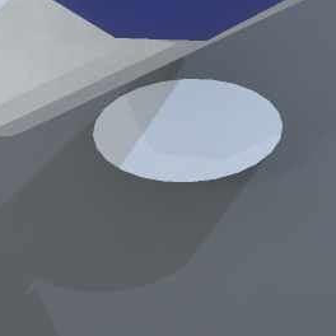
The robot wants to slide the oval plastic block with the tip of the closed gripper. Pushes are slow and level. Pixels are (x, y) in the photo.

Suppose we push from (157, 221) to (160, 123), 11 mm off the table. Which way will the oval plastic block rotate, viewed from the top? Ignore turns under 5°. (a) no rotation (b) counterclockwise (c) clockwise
c
